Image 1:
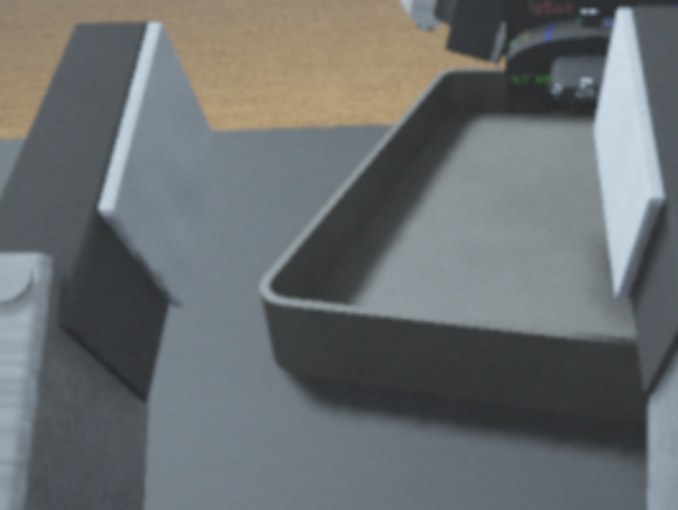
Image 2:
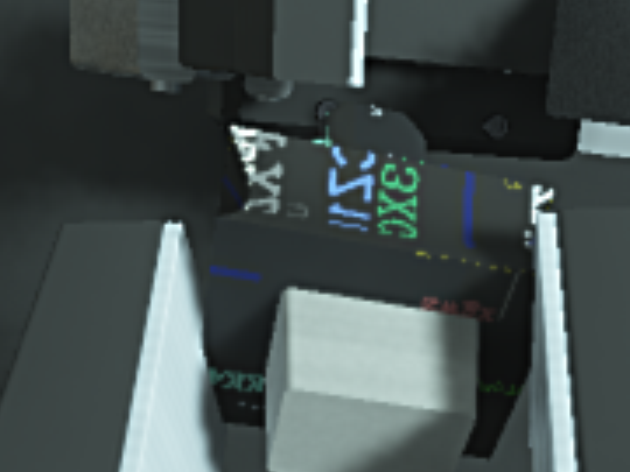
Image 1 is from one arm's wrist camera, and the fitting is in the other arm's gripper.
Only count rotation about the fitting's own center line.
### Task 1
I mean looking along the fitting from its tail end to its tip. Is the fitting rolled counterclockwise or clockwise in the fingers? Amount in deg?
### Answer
Clockwise, 16°

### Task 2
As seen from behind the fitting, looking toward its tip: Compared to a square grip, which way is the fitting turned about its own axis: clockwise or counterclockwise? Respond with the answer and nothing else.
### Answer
Clockwise

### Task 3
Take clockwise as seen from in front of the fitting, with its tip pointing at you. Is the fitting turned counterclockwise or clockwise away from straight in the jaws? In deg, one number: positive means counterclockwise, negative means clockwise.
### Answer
16

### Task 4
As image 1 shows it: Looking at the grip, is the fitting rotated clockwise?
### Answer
No
